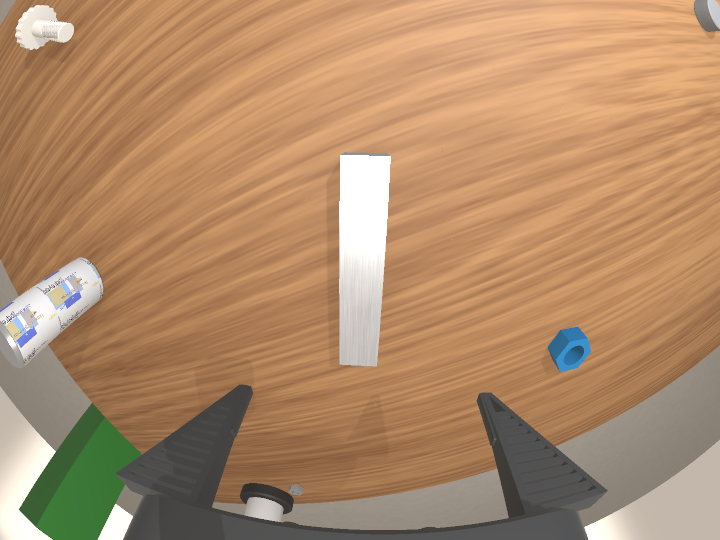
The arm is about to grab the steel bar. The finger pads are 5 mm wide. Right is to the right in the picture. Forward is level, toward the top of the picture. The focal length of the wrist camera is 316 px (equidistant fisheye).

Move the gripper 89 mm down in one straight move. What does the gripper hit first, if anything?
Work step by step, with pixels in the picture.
Path of the gripper's tip: (364, 398) to (368, 297)
Height above the table: 128 mm to 39 mm
Nothing is in the way.
Answer: Nothing

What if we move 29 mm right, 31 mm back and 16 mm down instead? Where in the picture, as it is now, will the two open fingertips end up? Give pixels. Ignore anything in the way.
(324, 412) and (505, 409)

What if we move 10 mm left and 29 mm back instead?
(246, 425) and (445, 435)

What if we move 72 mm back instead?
(279, 468) and (448, 474)

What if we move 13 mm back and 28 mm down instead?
(272, 369) and (459, 375)
